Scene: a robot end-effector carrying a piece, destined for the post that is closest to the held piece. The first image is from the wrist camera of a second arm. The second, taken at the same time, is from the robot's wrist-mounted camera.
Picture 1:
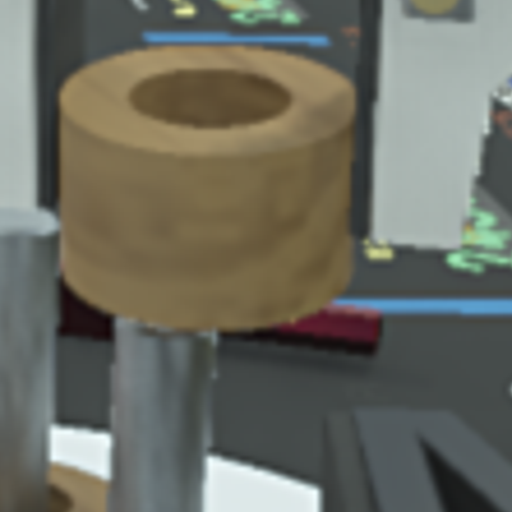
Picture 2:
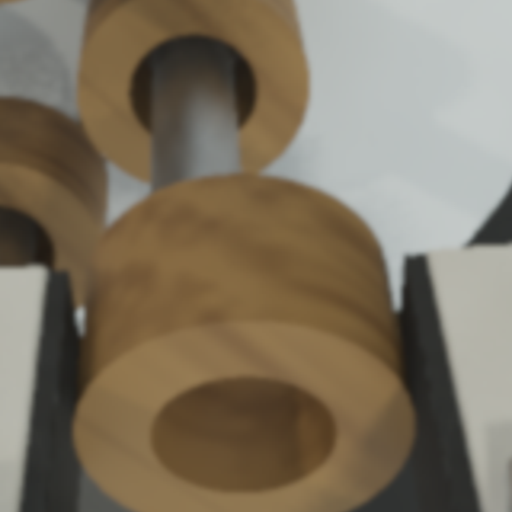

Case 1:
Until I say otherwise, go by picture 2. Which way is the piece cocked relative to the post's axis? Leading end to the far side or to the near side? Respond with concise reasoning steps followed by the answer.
Leading end at (236, 286)
10 mm back along its center line: (240, 365)
If it were straight, that would be at (241, 354)
The difference has a component of 12.1 px to the far side
At about 8.59 px/mm, that's 12.1 / 8.59 = 1.4 mm
Its rear end leans asin(1.4 / 10) = 8° that way, so its leading end points to the near side
Final answer: Near side
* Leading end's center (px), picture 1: (205, 267)
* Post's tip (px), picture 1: (167, 315)
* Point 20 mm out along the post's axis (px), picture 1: (178, 121)
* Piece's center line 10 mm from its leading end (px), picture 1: (208, 174)
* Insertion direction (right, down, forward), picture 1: [-0.04, 0.96, 0.29]
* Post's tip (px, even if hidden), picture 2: (198, 256)
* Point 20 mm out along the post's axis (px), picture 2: (202, 391)
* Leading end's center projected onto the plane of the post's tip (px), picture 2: (234, 253)
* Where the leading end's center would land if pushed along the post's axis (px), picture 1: (202, 319)

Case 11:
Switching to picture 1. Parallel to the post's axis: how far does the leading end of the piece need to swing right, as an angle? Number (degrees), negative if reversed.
-2

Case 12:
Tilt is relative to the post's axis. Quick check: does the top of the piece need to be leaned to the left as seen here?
No.

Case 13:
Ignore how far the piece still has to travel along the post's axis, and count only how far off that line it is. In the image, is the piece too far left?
No

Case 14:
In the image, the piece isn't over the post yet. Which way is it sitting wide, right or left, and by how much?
Right, 3.5 mm
